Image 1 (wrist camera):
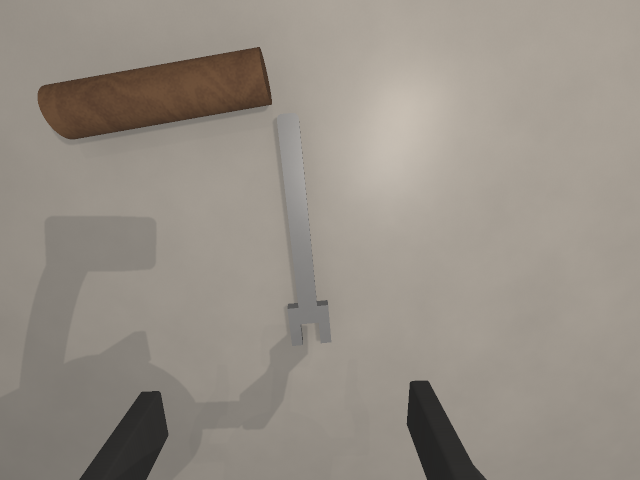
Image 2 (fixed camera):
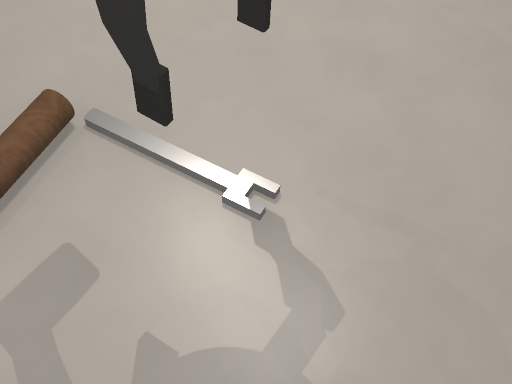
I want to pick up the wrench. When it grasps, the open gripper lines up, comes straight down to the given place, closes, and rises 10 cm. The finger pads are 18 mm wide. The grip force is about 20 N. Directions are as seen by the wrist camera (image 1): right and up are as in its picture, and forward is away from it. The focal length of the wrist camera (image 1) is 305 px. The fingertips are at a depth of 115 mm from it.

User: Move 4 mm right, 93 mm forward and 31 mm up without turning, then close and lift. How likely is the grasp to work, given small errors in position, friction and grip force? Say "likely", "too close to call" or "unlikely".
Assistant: unlikely

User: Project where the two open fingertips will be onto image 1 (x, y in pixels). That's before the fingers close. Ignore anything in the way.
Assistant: (241, 290) and (374, 285)

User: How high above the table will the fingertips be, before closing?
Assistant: 18 mm

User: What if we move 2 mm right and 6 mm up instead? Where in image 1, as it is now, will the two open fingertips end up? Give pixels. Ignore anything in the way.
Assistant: (170, 397) and (413, 387)

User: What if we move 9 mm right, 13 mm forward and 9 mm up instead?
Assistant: (203, 374) and (420, 366)
